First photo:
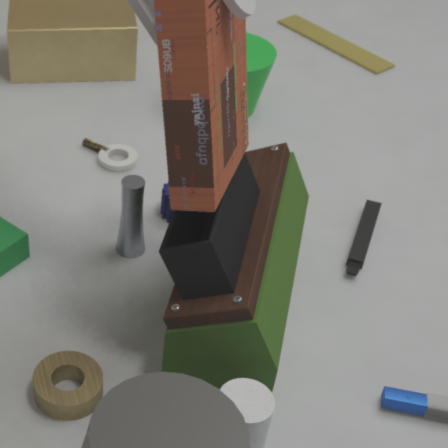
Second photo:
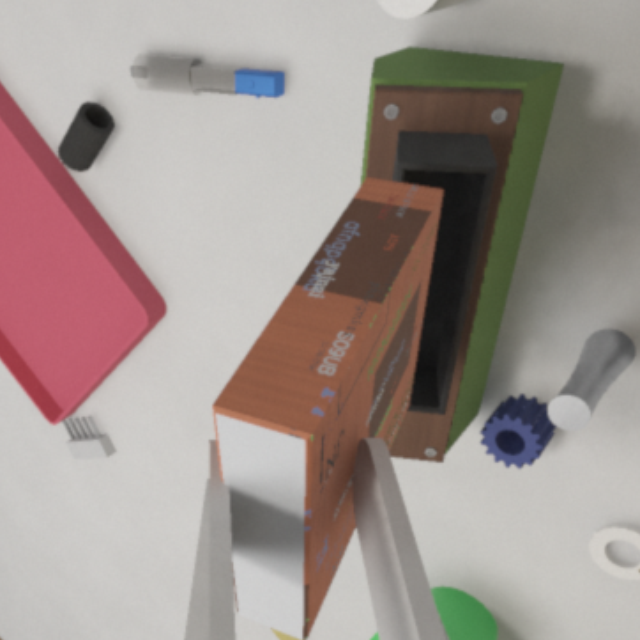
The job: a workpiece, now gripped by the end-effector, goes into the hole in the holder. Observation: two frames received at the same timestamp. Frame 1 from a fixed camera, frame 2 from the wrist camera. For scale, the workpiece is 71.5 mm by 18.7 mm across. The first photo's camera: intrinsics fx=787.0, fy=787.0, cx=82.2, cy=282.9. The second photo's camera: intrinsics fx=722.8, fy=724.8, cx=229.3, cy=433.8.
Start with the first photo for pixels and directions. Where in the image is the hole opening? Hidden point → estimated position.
[202, 193]
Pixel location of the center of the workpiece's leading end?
[212, 176]
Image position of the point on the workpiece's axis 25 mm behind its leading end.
[209, 122]
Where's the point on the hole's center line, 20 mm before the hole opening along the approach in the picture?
[186, 158]
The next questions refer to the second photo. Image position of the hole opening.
[423, 301]
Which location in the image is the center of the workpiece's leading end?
[391, 303]
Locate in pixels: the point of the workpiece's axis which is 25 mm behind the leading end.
[361, 359]
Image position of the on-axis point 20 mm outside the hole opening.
[425, 335]
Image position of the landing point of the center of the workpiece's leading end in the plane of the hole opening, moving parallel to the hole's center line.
[391, 286]
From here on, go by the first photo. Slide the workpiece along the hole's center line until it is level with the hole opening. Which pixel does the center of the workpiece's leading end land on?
[220, 194]
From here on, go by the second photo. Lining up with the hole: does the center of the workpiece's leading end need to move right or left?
right
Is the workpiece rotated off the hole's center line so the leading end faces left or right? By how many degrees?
16 degrees right
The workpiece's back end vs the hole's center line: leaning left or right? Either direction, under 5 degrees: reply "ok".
left
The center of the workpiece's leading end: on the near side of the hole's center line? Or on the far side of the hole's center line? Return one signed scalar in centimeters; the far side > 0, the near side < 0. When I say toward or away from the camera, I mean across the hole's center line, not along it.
-0.52
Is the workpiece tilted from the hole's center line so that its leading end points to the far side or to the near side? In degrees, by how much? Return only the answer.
8 degrees to the near side
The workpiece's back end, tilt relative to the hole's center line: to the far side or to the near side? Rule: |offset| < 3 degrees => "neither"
far side
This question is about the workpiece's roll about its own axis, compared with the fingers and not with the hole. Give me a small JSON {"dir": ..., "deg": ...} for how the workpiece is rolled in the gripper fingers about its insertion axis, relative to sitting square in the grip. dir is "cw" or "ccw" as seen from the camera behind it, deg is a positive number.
{"dir": "ccw", "deg": 6}
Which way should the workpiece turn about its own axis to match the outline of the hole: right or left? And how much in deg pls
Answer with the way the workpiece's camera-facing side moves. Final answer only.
0 degrees
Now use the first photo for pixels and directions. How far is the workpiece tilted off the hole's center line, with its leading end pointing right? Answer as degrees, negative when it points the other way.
-18
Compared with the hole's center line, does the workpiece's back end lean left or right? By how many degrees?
18 degrees right
